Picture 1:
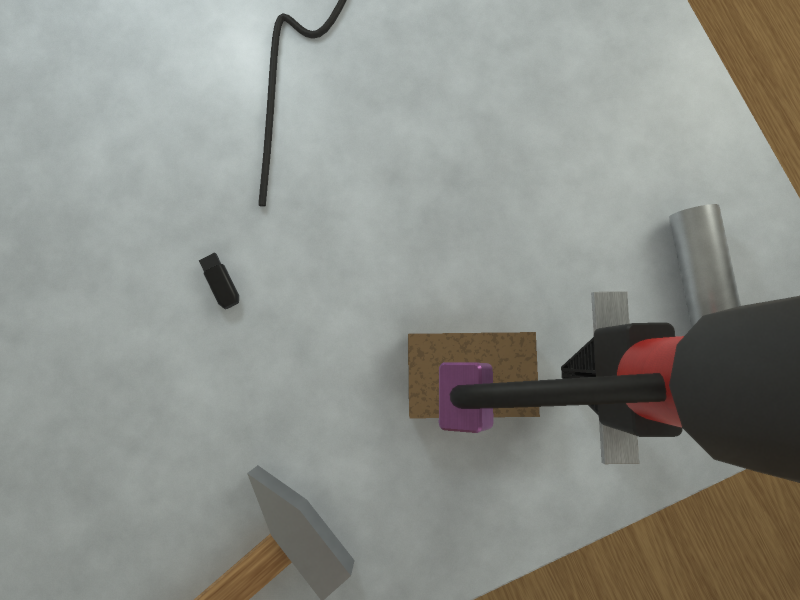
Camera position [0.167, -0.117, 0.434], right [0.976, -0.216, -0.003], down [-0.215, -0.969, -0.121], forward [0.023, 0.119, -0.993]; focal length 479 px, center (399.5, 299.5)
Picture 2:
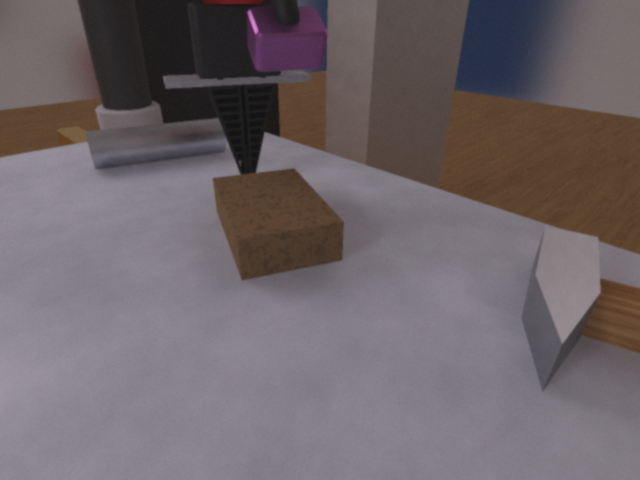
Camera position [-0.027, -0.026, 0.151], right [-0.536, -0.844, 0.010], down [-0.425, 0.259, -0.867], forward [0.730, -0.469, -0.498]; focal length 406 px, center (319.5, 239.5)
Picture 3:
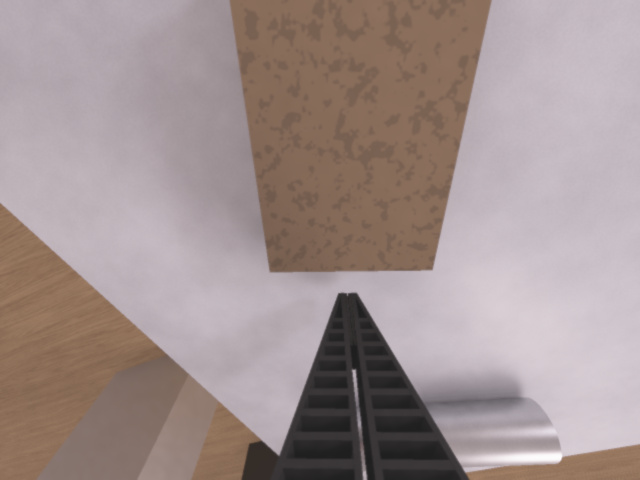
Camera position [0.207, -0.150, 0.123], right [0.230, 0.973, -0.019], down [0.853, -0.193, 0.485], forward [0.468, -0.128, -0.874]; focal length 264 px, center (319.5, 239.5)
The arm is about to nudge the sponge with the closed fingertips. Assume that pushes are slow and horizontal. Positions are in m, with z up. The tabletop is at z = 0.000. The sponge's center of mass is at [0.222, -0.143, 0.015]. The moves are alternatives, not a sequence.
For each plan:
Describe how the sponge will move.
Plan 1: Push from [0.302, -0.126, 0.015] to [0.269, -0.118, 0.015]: It slides, and turns counterclockwise by about 10° (seen from above).
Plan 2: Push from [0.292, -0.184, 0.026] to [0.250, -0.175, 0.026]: It slides, and turns clockwise by about 10° (seen from above).
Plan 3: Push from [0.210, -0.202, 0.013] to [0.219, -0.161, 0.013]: It slides along with almost no turn.
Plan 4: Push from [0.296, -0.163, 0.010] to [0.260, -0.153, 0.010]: It slides along with almost no turn.
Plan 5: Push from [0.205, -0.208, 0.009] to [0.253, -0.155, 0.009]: It slides, and turns counterclockwise by about 30° (seen from above).
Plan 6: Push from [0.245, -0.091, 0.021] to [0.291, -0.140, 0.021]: It slides, and turns clockwise by about 15° (seen from above).
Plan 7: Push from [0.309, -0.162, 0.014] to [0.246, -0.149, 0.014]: It slides along with almost no turn.
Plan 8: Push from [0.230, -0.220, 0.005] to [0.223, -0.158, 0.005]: It slides along with almost no turn.
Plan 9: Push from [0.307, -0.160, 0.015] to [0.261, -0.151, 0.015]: It slides along with almost no turn.
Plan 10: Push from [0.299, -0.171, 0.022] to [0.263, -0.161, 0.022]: It slides along with almost no turn.
